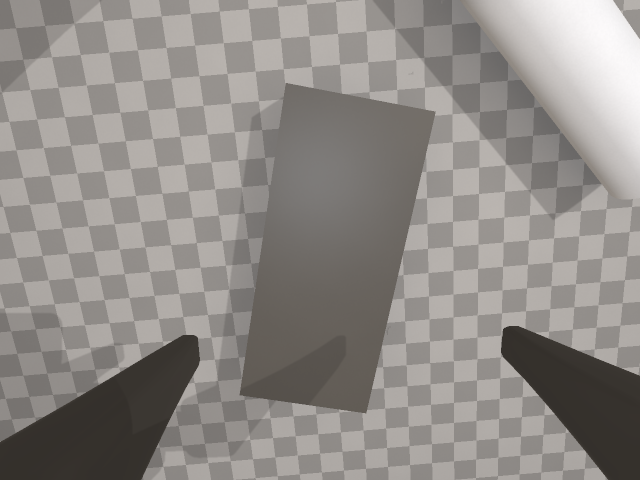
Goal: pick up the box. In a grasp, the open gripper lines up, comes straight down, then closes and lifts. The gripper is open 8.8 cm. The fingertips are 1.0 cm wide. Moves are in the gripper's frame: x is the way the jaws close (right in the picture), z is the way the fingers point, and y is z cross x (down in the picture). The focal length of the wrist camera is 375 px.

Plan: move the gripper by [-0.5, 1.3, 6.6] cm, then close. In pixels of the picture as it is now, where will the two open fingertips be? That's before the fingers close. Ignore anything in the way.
[231, 305] and [419, 300]

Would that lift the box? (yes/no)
yes

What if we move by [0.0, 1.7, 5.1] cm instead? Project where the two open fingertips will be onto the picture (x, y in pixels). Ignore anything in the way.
[237, 325] and [440, 320]

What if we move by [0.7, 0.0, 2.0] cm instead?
[236, 319] and [492, 312]
